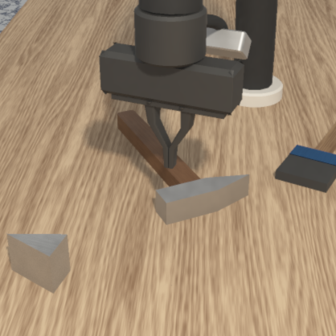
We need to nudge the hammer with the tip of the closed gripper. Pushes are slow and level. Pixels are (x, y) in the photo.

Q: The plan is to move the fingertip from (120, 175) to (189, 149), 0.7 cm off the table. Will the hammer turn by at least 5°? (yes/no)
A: yes
